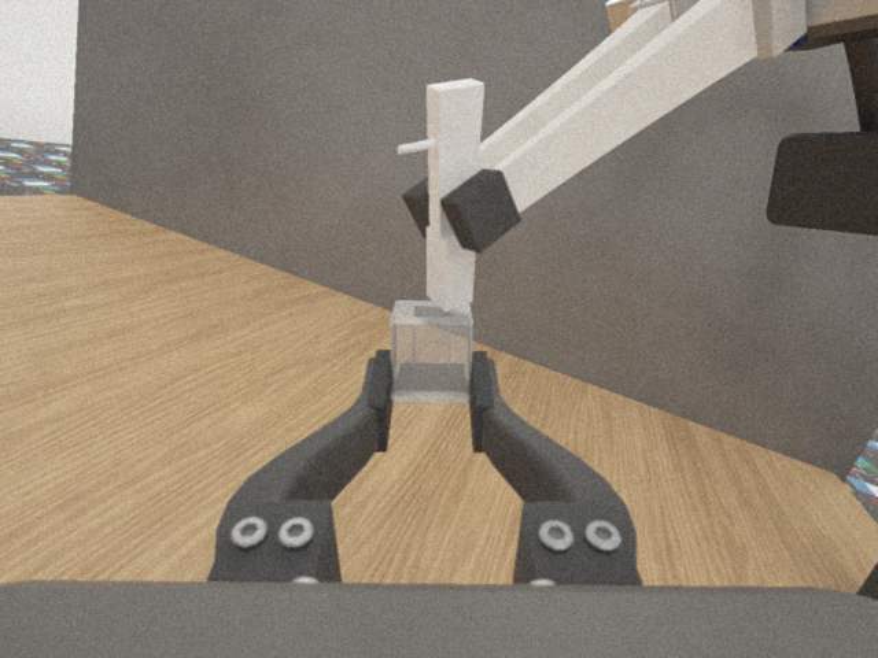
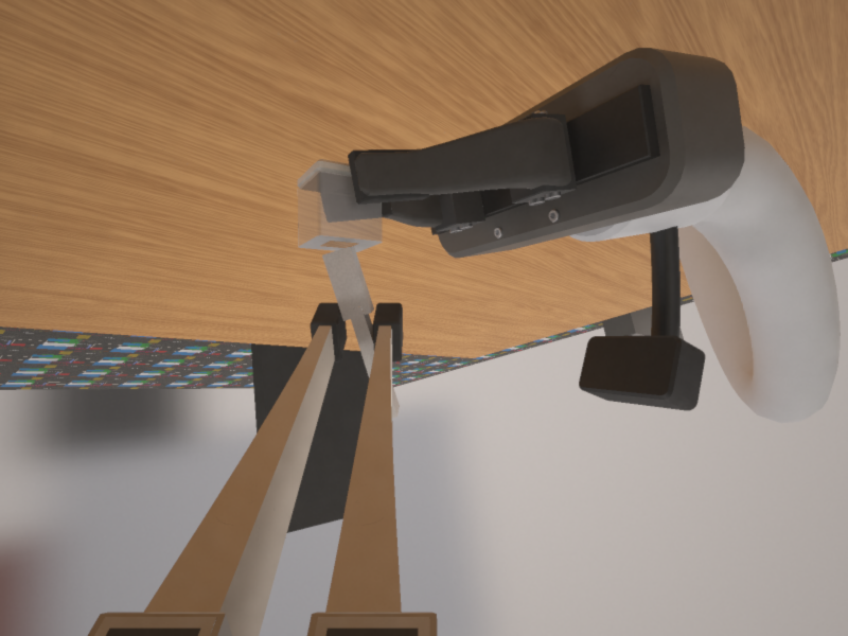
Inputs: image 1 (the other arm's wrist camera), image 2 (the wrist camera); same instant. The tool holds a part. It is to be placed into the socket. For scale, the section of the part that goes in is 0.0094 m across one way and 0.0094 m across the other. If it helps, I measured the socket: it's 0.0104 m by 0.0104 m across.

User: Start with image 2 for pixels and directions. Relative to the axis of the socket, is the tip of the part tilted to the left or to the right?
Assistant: Left
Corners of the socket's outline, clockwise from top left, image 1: (414, 306), (449, 306), (450, 317), (412, 317)
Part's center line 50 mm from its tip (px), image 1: (454, 119)
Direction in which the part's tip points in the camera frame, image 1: [-0.01, 0.79, 0.62]
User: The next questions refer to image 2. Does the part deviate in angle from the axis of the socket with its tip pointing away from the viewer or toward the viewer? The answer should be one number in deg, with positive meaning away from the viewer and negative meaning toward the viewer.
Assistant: -7
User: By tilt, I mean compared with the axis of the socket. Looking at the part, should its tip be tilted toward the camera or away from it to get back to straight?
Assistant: away
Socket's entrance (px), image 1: (432, 311)
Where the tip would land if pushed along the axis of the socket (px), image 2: (338, 241)
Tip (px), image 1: (449, 299)
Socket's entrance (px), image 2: (339, 244)
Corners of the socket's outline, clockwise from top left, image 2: (319, 246), (330, 240), (359, 243), (347, 248)
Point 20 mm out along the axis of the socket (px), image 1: (432, 241)
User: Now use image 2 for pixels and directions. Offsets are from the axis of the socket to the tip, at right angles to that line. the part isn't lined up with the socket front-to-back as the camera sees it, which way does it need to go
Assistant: back, away from the camera
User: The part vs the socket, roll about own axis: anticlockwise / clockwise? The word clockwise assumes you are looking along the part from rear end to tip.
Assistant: Anticlockwise
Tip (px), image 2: (338, 250)
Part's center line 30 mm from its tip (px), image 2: (366, 337)
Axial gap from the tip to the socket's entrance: 3 mm
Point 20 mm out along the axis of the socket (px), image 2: (340, 303)
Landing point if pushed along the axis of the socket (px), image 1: (449, 309)
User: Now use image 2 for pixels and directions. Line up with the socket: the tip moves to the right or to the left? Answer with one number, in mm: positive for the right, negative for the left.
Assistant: 0
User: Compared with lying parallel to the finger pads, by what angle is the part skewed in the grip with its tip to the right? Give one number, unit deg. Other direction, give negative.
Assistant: -17
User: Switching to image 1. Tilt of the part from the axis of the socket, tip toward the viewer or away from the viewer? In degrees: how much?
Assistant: Away, 19°
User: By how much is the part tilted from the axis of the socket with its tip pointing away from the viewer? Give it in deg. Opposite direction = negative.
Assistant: 19
